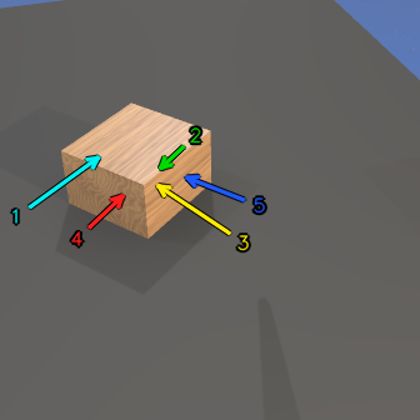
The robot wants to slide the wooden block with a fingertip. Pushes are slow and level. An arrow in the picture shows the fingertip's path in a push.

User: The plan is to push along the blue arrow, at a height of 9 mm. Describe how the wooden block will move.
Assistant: It slides, and turns counterclockwise by about 10° (seen from above).
